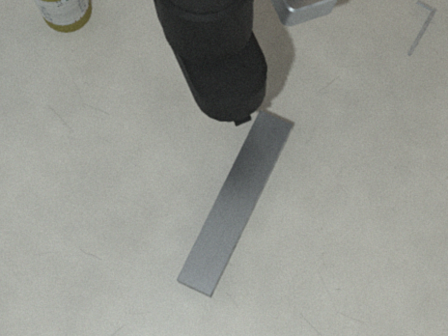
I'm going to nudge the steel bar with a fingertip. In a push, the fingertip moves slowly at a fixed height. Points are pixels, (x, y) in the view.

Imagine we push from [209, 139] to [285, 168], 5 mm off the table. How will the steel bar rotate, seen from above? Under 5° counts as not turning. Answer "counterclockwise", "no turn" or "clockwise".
clockwise
